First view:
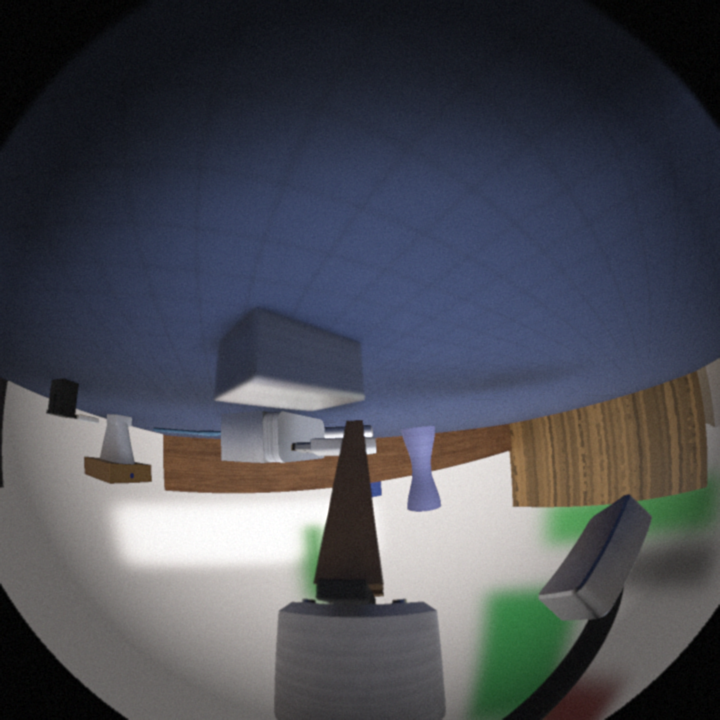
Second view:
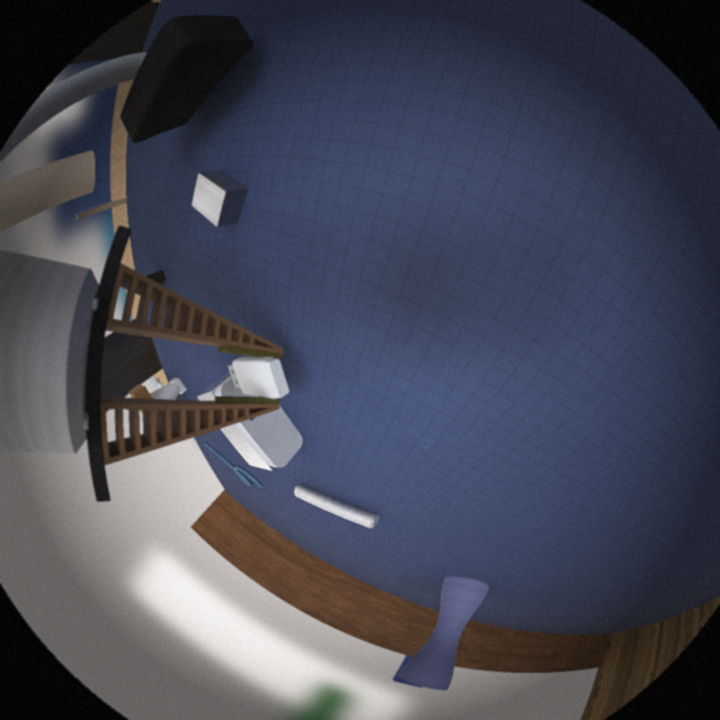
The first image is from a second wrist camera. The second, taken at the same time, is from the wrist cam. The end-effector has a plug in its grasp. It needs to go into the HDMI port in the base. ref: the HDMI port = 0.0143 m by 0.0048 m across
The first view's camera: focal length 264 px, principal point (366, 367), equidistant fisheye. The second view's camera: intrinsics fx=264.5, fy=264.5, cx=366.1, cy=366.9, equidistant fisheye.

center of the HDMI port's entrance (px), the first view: (296, 446)
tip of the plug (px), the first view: (298, 447)
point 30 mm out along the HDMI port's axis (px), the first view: (338, 445)
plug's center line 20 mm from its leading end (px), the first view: (333, 447)
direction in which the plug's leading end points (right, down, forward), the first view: [-1.00, 0.06, 0.02]
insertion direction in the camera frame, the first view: [-0.97, 0.14, 0.22]
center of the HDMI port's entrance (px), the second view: (247, 409)
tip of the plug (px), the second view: (234, 375)
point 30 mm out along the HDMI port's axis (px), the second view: (270, 406)
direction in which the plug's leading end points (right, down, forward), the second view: [-0.85, -0.01, 0.53]
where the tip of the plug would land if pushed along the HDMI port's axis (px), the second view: (225, 378)
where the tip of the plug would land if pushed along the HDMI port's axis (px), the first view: (276, 447)
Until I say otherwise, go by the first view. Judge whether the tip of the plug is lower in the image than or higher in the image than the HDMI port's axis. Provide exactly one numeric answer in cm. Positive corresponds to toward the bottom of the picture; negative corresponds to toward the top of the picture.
0.06
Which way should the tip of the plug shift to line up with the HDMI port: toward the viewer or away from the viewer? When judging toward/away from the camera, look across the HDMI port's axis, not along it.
away
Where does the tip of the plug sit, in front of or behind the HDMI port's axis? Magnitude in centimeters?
2.42 cm in front
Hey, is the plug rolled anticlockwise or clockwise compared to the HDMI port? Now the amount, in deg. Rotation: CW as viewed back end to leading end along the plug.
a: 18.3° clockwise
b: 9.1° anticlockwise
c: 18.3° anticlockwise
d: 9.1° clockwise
d
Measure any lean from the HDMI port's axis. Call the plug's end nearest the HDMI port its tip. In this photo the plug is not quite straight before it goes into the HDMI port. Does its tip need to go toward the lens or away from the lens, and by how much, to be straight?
Away from the lens, 12.8°
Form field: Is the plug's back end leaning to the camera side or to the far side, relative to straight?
The back end leans 12.8° to the far side.
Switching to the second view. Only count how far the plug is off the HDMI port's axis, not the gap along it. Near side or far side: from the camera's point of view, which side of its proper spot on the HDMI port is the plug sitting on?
Near side
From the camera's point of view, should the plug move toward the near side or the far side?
Toward the far side.
